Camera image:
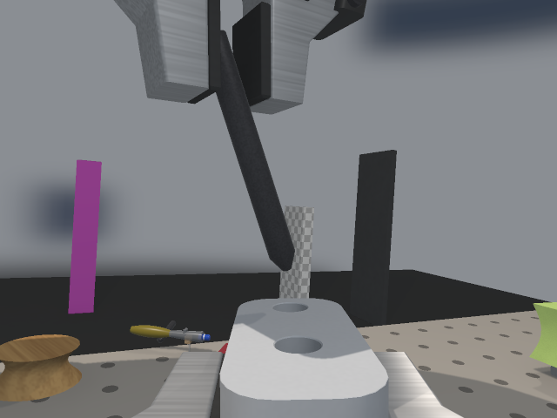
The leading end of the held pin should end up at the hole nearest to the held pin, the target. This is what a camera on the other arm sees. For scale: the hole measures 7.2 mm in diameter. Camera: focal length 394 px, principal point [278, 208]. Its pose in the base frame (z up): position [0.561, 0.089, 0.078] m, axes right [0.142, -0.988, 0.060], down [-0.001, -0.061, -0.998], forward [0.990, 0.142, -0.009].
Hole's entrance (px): [290, 306]
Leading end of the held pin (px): [287, 269]
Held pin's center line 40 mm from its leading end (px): [228, 85]
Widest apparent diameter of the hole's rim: 35 px
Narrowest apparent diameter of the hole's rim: 9 px
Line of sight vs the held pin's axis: 77°
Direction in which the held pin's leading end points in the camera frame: [0.30, 0.95, 0.08]
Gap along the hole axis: 7.4 mm
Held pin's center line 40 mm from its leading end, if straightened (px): [285, 79]
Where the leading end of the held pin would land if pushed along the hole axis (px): [287, 304]

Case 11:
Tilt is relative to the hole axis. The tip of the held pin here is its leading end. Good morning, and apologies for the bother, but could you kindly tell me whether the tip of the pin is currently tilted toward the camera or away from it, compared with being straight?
Away

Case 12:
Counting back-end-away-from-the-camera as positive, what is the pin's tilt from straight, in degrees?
-4 degrees

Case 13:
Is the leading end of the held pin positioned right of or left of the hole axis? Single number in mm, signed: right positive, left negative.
-0.6

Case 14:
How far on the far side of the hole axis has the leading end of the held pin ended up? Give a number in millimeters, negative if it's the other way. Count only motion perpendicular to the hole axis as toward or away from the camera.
1.9

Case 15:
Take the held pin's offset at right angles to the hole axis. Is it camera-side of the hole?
No.

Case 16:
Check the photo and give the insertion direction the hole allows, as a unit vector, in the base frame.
[0.02, -0.07, -1.00]

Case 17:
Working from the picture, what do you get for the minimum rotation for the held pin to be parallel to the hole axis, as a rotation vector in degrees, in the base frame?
[16, 6, 0]

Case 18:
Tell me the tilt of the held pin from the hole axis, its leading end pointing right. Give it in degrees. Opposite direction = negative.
17
